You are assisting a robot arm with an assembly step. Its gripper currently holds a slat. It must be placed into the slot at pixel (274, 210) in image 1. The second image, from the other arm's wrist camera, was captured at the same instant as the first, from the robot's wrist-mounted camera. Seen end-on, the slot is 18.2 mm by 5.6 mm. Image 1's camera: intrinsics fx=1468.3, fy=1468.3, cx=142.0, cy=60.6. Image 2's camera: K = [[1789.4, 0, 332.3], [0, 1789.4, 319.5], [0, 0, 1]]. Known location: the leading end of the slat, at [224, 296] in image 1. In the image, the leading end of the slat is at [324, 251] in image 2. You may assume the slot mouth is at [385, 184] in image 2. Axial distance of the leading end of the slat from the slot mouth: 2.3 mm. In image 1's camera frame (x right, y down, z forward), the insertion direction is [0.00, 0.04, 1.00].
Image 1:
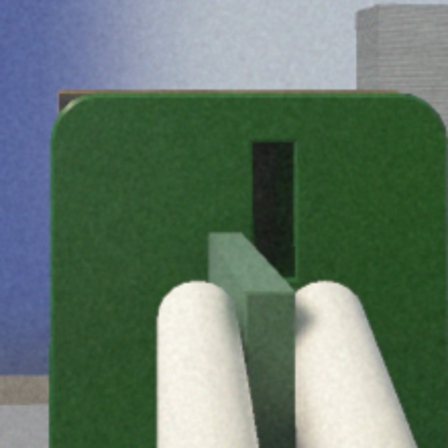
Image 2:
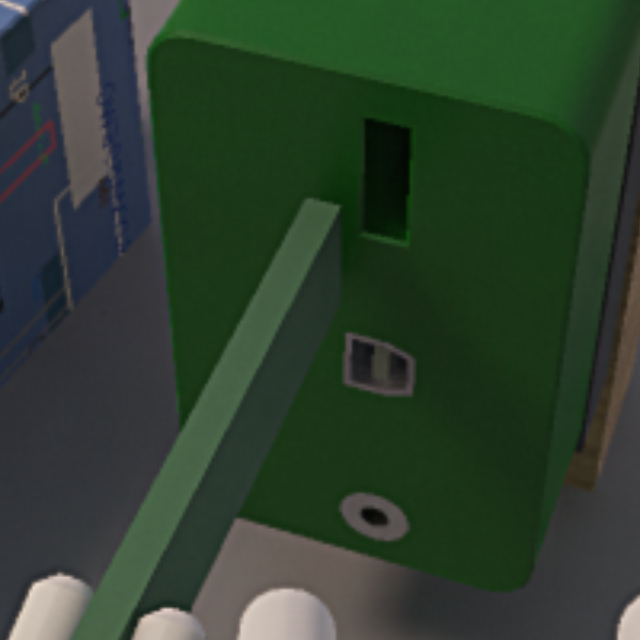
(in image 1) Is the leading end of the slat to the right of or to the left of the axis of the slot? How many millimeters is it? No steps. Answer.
Left, 6.8 mm

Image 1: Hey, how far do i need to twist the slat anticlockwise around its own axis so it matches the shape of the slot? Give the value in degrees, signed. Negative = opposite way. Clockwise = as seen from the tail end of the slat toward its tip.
0.0

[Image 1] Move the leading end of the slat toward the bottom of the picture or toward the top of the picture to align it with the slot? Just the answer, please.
Up

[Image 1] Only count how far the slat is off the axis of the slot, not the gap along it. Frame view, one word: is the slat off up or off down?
down
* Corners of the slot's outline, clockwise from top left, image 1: [253, 143], [294, 143], [295, 278], [253, 278]
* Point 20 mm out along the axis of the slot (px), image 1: [288, 220]
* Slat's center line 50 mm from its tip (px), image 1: [253, 355]
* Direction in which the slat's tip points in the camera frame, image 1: [0.00, 0.04, 1.00]
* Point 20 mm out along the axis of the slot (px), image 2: [328, 299]
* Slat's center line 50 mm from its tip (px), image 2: [162, 569]
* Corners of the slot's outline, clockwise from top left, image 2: [363, 119], [410, 130], [405, 244], [361, 233]
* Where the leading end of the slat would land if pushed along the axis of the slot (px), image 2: [330, 238]
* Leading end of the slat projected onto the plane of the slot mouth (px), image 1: [223, 294]

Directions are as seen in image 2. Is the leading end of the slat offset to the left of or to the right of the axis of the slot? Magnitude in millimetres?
Left, 2.9 mm

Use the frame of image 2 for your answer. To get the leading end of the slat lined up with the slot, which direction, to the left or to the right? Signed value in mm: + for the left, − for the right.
-2.9
